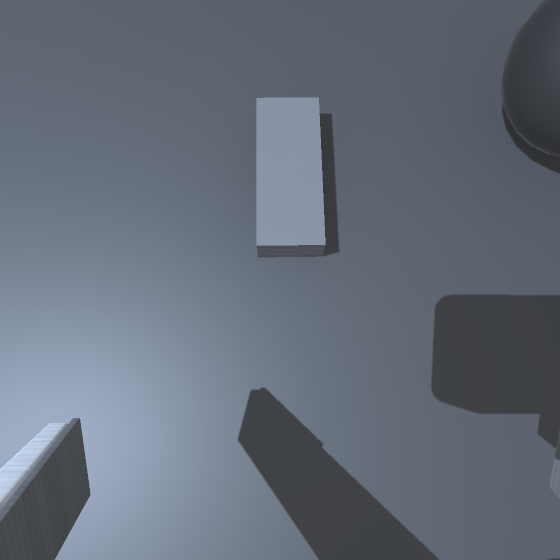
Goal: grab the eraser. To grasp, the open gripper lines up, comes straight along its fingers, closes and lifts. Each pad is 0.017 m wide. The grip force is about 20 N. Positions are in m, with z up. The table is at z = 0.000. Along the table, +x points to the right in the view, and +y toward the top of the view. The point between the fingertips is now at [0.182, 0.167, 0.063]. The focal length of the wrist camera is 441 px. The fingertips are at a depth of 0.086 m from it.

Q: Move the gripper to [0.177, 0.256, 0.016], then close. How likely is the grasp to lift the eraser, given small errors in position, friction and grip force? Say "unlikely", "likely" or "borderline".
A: borderline
